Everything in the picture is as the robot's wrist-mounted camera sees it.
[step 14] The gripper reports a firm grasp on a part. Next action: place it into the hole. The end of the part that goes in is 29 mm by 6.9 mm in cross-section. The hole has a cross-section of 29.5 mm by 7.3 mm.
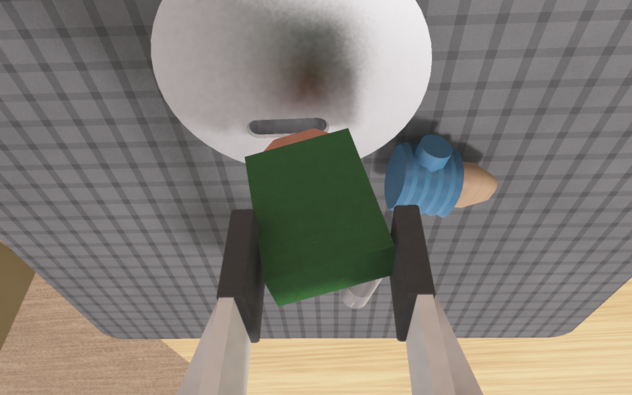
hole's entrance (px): (287, 128)
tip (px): (295, 138)
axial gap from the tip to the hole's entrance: 9 mm
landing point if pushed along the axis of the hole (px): (296, 121)
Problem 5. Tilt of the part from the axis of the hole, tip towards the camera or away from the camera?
away
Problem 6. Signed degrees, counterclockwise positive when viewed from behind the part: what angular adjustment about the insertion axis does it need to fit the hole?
-7
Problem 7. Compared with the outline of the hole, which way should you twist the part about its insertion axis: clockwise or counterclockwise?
Twist it clockwise.
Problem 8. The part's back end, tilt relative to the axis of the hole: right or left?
right
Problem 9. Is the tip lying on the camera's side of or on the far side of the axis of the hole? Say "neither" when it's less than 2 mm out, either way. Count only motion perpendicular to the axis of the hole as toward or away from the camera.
camera's side
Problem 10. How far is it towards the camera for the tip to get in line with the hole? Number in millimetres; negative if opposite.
-4
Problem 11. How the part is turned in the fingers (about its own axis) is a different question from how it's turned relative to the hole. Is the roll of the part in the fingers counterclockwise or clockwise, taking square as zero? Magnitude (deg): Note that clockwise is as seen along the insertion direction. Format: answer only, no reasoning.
counterclockwise, 7°
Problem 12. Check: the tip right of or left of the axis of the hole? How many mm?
right, 3 mm
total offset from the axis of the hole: 5 mm
